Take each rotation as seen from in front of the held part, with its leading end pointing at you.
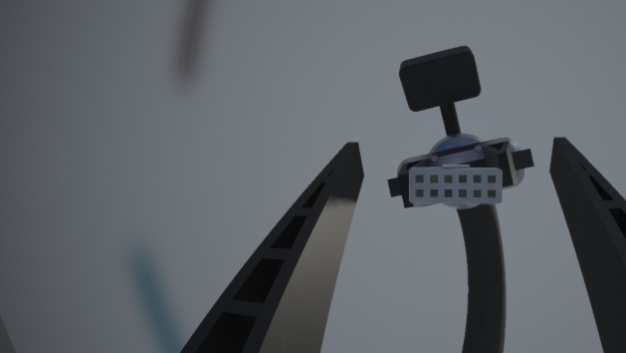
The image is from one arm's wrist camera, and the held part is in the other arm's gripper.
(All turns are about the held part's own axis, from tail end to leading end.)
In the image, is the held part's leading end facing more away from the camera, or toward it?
Toward
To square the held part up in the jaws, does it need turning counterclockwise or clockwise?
Counterclockwise
